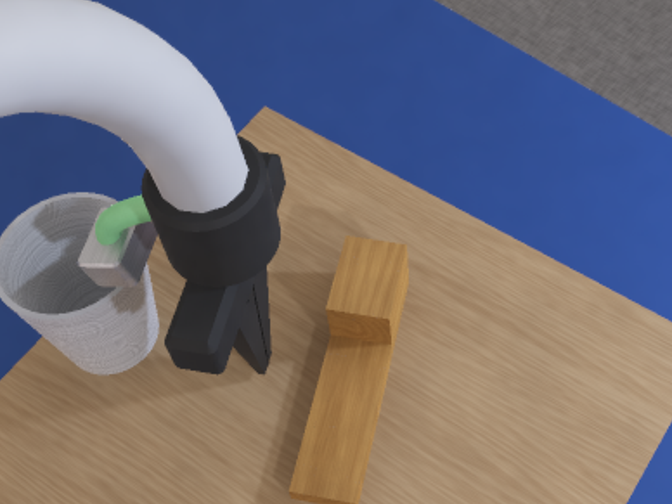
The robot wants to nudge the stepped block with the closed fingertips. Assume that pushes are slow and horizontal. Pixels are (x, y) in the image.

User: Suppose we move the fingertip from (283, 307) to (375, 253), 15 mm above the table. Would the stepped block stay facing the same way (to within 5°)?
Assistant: No

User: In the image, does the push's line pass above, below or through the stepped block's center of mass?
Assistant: Above it

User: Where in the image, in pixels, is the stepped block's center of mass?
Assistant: (360, 335)
